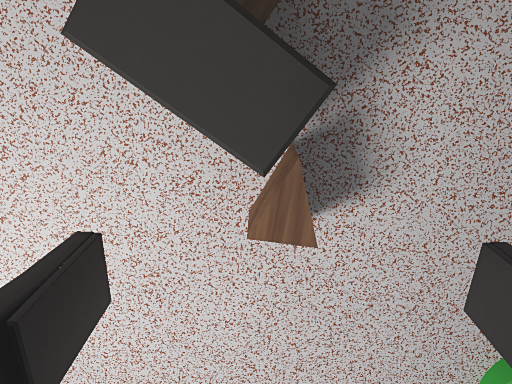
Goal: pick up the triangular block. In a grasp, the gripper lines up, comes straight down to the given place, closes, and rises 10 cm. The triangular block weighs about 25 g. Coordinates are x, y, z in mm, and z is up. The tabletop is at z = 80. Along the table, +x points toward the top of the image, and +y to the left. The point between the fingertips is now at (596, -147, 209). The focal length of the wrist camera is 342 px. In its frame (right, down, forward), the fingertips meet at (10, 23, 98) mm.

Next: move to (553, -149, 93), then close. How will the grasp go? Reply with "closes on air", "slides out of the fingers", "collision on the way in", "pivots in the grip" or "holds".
holds

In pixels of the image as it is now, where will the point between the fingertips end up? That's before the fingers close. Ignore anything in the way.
(276, 227)

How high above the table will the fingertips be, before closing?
13 mm

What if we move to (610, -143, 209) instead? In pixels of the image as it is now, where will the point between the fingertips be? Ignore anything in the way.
(276, 228)

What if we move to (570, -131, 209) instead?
(236, 342)
